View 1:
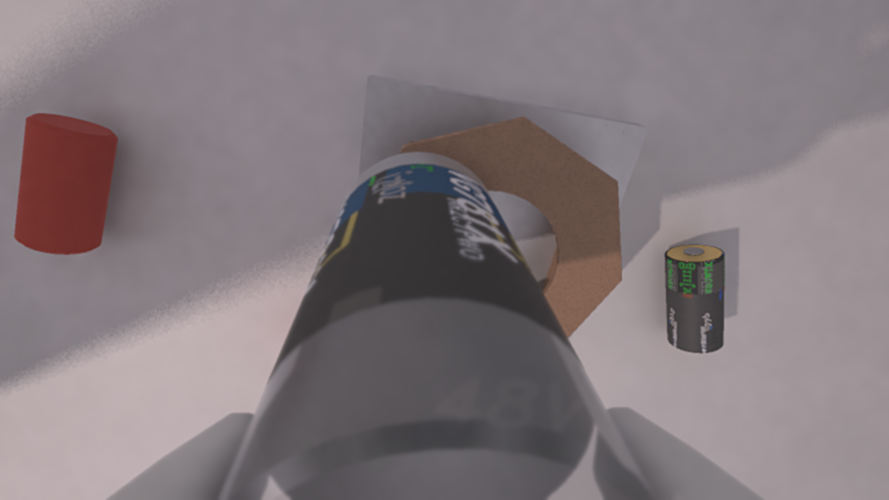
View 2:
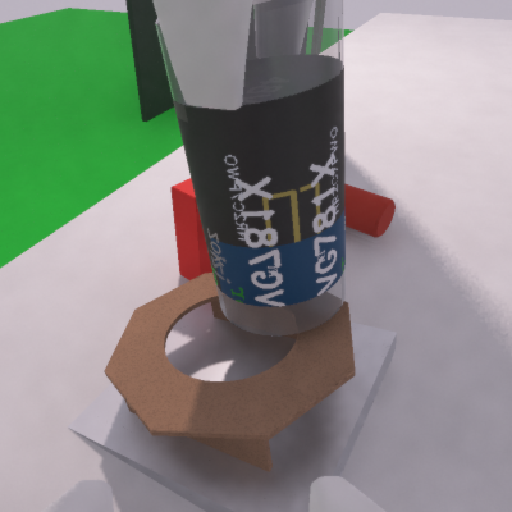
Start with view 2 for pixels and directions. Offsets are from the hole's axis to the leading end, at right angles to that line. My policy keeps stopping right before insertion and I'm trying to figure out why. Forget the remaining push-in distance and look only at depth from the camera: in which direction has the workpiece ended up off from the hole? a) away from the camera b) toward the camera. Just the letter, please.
a
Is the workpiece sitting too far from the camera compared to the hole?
Yes
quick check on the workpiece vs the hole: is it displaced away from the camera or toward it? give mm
away from the camera, 18 mm
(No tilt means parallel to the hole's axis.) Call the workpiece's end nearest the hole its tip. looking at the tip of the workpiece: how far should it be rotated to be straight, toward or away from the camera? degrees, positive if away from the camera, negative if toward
-2°
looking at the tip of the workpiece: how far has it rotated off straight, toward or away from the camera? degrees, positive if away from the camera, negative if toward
+2°
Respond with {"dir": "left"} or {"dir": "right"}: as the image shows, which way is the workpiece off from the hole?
{"dir": "right"}
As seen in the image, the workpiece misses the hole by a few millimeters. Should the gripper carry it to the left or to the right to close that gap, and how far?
To the left, 27 mm
